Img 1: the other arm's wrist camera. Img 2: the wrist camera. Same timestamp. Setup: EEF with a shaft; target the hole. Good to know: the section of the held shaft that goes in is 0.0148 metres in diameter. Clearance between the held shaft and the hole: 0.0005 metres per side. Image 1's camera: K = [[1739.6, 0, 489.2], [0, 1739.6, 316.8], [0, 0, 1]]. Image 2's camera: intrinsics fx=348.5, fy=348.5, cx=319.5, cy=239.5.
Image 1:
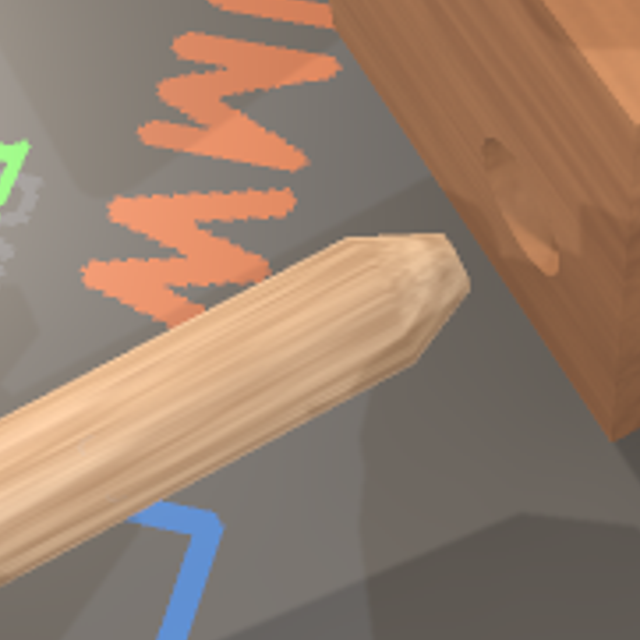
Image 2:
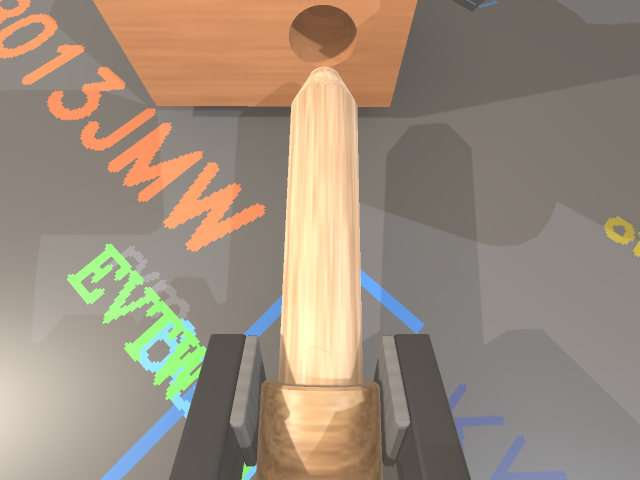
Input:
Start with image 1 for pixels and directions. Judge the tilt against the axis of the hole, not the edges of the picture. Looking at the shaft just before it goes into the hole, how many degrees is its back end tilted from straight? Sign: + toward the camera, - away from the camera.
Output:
-4°
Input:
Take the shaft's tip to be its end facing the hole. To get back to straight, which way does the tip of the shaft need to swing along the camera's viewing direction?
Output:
Away from the camera
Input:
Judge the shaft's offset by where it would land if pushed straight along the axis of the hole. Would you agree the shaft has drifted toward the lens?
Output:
No
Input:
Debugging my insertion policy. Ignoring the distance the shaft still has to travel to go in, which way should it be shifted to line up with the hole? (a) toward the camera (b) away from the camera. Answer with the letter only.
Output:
a
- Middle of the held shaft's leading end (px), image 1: (455, 261)
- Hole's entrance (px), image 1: (520, 206)
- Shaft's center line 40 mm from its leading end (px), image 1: (109, 444)
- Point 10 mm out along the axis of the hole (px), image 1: (435, 248)
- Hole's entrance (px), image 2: (323, 38)
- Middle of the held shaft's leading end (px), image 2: (324, 77)
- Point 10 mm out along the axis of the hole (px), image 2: (322, 71)
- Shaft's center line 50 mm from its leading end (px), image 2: (321, 293)
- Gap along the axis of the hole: 8.1 mm
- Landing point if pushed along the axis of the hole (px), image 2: (324, 52)
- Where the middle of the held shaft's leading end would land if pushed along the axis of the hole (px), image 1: (522, 227)
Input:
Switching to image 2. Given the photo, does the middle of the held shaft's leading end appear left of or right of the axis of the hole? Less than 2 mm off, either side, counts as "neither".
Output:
neither
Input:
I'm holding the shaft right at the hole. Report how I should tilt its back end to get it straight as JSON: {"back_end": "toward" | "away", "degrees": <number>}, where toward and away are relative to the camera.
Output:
{"back_end": "toward", "degrees": 4}
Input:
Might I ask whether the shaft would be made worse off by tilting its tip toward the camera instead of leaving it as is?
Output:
Yes
